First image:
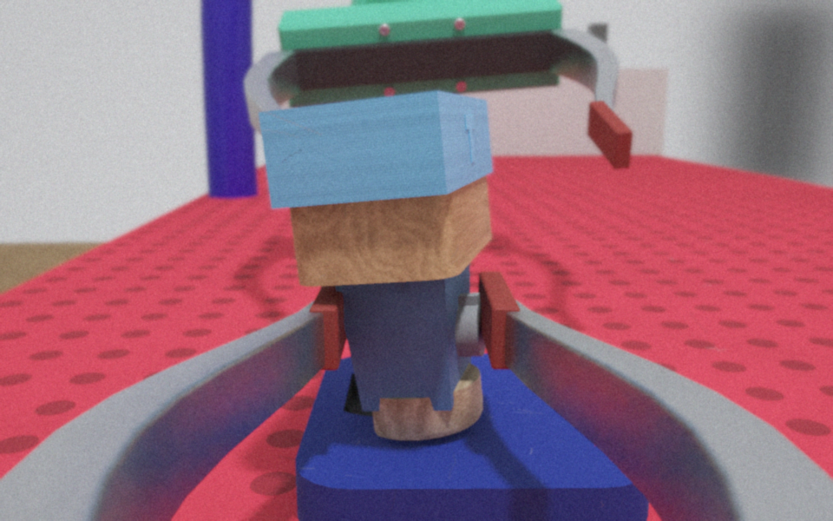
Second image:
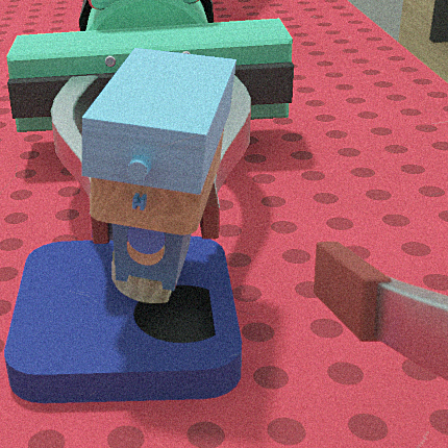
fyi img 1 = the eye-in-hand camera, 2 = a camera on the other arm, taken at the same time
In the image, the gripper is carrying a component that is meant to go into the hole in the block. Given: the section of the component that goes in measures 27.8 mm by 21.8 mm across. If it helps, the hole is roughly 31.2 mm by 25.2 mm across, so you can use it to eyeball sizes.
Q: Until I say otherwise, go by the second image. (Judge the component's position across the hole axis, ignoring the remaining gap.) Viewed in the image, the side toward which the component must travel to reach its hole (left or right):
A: Right
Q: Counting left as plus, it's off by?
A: 9.4 mm
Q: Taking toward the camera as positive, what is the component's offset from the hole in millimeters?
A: -17.9 mm
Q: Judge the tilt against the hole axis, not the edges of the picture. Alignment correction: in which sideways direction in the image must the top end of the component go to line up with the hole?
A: Left
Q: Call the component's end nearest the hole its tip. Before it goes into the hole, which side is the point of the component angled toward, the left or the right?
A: It's angled toward the left.
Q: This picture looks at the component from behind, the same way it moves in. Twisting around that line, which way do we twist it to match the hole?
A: Counterclockwise.
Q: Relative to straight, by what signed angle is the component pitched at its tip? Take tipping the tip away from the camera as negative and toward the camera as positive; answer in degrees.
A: -3°
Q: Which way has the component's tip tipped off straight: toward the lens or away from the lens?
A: Away from the lens, by 3°.
